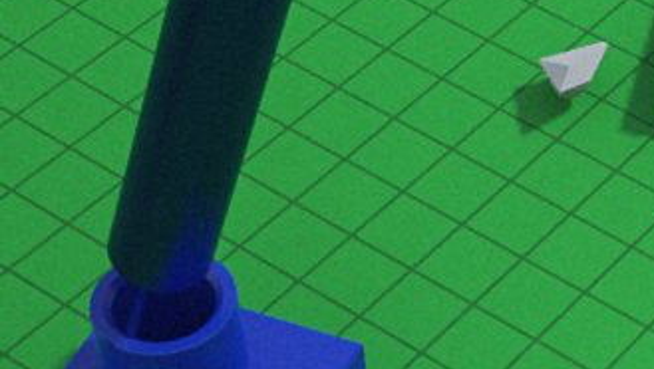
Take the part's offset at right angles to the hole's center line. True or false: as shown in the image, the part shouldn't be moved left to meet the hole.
False
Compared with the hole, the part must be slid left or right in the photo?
Left
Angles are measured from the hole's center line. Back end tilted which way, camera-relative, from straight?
Toward the camera.
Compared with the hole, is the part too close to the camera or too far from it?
Too far
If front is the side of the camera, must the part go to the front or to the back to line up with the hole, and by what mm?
To the front, 3 mm.
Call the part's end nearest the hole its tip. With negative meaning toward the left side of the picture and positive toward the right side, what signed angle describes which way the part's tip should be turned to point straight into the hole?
+16°
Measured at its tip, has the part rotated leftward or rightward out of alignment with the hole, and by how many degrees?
Leftward, 16°
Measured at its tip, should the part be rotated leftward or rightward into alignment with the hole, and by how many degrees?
Rightward, 16°
